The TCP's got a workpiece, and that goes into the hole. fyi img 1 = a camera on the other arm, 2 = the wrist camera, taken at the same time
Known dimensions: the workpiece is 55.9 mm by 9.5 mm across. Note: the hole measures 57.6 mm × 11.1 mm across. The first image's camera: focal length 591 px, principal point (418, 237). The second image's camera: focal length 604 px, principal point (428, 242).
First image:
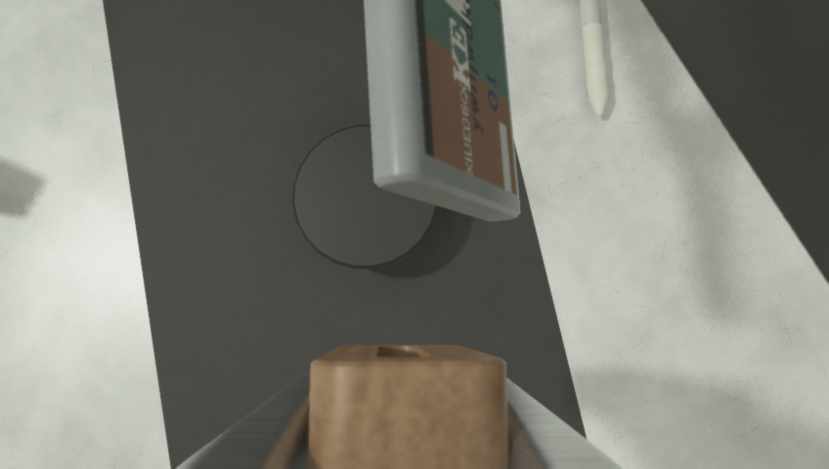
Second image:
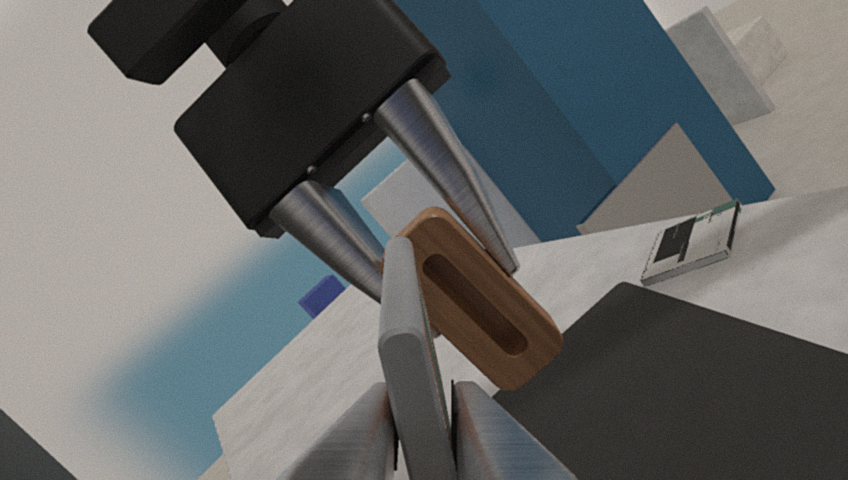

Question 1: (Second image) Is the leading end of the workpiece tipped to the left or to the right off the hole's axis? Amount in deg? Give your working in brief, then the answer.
Leading end at (413, 311)
50 mm back along its center line: (419, 366)
If it were straight, that would be at (411, 373)
The difference has a component of 8.9 px to the right
At about 3.61 px/mm, that's 8.9 / 3.61 = 2.5 mm
Its rear end leans asin(2.5 / 50) = 3° that way, so its leading end points to the left
=> 3 degrees left
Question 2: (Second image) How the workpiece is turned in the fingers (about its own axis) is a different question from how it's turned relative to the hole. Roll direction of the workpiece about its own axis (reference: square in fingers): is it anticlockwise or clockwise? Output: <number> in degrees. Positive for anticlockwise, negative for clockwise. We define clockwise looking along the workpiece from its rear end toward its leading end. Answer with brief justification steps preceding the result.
Across its leading end, its midline runs from (403, 314) to (423, 309)
Square in the fingers, that would run from (403, 312) to (424, 311)
So it's rolled about 12° anticlockwise
=> 12
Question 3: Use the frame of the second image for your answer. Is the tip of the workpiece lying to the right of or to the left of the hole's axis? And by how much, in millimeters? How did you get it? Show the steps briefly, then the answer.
Leading end at (413, 311), hole at (476, 306)
Gap along the axis ≈ 31.0 mm
Pushed straight in, it lands at (414, 285)
Its miss has a component of 58.5 px to the left
Scale that way ≈ 2.45 px/mm
Offset = 58.5 / 2.45 = 23.9 mm
=> 23.9 mm left
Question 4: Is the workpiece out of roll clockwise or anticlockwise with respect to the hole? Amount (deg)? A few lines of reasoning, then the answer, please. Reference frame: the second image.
Across its leading end, its midline runs from (403, 314) to (423, 309)
Matched to the hole, that would run from (406, 319) to (421, 304)
So it's rolled about 32° clockwise
=> 32 degrees clockwise
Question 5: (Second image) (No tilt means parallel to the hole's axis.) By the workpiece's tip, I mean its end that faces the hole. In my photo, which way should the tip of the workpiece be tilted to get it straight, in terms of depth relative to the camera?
Toward the camera
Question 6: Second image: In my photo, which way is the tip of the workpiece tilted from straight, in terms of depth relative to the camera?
Away from the camera
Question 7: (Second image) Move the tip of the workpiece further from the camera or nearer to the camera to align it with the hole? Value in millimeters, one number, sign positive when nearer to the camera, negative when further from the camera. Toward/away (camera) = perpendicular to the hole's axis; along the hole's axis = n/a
-11.9
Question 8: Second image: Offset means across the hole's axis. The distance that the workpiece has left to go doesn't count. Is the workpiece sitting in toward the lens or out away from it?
in
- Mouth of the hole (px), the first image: (400, 350)
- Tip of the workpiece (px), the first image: (459, 205)
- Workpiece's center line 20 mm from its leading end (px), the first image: (452, 113)
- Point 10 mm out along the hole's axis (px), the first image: (400, 308)
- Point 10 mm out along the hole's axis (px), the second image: (478, 315)
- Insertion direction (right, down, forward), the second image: [-0.01, -0.23, 0.97]
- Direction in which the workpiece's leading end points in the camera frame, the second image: [-0.05, -0.19, 0.98]
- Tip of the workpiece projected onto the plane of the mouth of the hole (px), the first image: (461, 355)
